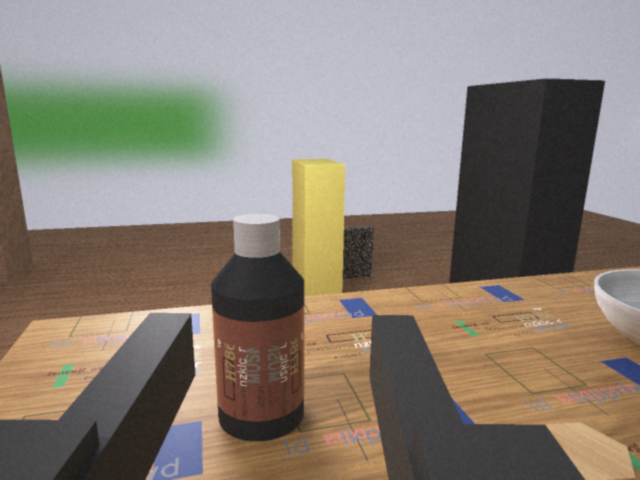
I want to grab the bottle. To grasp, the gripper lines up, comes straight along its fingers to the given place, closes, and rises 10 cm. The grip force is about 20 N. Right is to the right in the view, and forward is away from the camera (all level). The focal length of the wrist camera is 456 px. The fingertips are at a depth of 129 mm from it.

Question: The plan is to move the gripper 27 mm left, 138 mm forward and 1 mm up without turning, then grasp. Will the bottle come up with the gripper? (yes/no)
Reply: no

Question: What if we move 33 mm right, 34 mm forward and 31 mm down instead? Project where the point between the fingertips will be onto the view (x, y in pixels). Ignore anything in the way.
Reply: (379, 376)

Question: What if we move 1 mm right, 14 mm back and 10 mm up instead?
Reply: (282, 336)

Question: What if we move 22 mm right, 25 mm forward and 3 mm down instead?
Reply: (353, 318)

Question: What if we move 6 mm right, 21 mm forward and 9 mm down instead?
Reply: (305, 337)

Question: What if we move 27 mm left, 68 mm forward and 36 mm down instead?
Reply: (234, 342)

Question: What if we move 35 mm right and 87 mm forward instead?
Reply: (372, 254)

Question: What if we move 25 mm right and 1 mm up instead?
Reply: (370, 343)

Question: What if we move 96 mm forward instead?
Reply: (298, 248)
